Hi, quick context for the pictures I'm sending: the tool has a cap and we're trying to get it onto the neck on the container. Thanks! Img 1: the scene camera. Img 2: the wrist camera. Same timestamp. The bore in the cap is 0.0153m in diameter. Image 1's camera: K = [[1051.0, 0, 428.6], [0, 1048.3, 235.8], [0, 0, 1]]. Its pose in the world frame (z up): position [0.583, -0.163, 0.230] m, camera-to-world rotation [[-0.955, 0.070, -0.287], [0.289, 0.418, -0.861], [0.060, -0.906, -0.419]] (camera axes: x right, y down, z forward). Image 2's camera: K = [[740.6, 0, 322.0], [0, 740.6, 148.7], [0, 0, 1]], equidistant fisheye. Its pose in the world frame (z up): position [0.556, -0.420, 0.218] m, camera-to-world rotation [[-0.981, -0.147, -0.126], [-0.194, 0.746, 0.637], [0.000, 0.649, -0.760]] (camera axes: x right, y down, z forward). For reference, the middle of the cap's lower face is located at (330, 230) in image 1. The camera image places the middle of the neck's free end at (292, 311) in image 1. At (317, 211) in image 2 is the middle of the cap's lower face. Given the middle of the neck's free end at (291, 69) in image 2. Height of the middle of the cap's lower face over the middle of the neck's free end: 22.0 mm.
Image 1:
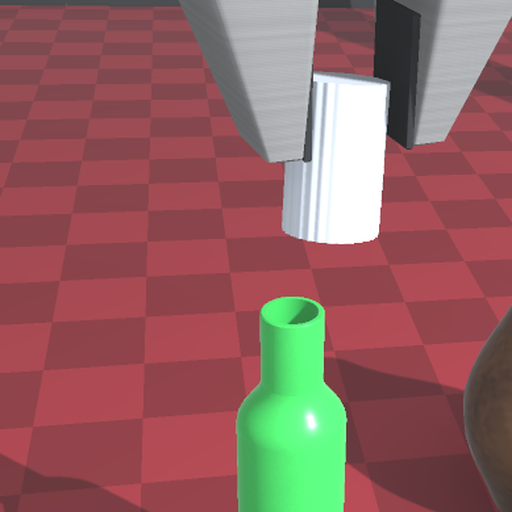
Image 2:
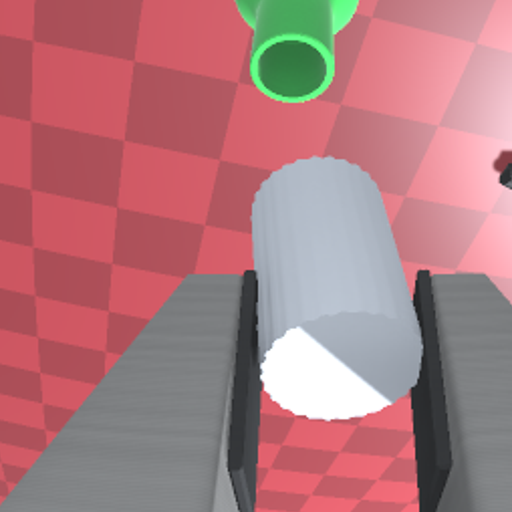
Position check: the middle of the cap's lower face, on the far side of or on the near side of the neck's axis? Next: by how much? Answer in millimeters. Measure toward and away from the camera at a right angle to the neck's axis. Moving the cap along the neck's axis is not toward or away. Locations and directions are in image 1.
Near side, 7.1 mm
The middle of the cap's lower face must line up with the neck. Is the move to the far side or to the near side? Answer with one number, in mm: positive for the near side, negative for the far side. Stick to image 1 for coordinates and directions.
-7.1
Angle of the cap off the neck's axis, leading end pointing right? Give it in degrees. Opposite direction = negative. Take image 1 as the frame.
-3
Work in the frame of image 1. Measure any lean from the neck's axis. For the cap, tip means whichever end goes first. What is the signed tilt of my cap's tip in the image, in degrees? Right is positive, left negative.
-3°
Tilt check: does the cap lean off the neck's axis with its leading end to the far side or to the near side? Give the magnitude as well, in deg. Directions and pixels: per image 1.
Near side, 10°
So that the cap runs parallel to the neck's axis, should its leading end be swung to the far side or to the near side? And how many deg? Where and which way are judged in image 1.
Far side, 10°
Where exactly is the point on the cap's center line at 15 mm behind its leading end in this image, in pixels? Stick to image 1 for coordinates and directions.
(335, 155)
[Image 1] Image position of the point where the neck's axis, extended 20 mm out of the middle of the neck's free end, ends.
(293, 224)
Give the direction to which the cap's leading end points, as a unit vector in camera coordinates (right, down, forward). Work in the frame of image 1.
[-0.09, 0.96, 0.25]
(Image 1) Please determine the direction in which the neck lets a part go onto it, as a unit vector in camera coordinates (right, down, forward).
[-0.06, 0.91, 0.42]
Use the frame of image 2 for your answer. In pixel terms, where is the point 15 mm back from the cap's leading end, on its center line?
(329, 282)
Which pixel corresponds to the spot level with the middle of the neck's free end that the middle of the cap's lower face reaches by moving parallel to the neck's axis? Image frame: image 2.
(317, 116)
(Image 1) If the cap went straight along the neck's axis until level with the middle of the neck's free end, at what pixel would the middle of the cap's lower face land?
(328, 328)
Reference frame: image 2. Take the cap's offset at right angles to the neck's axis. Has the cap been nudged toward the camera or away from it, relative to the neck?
Away from it
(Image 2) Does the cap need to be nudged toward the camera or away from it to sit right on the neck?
Toward it
